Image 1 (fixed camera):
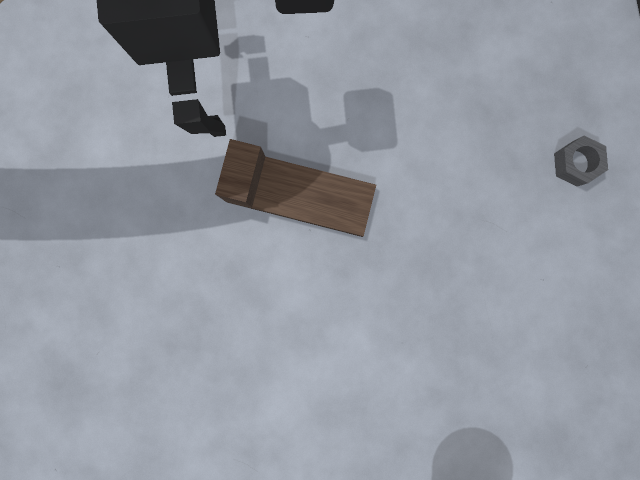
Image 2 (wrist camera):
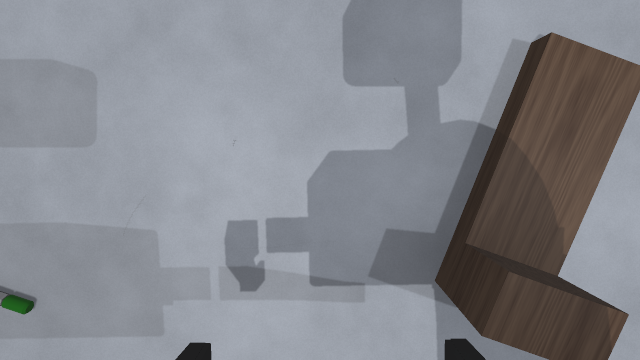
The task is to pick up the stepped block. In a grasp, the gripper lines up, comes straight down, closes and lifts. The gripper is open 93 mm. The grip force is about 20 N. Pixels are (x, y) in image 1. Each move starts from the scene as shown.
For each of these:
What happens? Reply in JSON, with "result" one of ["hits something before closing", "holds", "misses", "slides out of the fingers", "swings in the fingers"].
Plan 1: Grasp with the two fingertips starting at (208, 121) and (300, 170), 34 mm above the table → {"result": "slides out of the fingers"}
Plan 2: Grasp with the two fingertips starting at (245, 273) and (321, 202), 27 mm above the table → {"result": "misses"}
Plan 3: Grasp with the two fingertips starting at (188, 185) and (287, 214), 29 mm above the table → {"result": "holds"}
